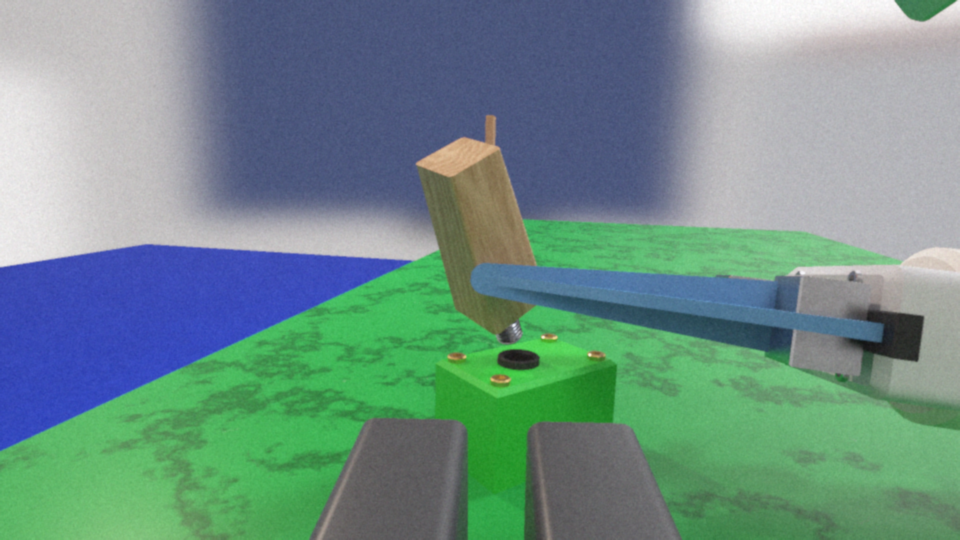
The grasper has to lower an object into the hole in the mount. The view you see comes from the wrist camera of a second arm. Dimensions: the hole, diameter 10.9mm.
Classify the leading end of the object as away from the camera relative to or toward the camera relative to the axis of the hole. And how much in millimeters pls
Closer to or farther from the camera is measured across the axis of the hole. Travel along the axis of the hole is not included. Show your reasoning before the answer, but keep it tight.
Bottom at x=509, y=335, hole at x=518, y=355
Gap along the axis ≈ 5.5 mm
Pushed straight in, it lands at x=509, y=350
Its miss has a component of 4.8 px away from the camera
Scale that way ≈ 0.9 px/mm
Offset = 4.8 / 0.9 = 5.3 mm
=> away, 5.3 mm
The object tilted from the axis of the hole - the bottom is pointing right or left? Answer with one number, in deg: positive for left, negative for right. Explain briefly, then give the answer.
Bottom at x=509, y=335
50 mm back along its center line: x=476, y=221
If it were straight, that would be at x=514, y=198
The difference has a component of 34.6 px left
At about 3.01 px/mm, that's 34.6 / 3.01 = 11.5 mm
Its back end leans asin(11.5 / 50) = 13° that way, so its bottom points right
=> -13
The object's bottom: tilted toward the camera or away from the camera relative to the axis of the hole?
away
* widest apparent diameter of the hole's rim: 30 px
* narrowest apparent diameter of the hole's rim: 10 px
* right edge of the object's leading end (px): x=522, y=334
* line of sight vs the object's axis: 48°
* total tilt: 30°
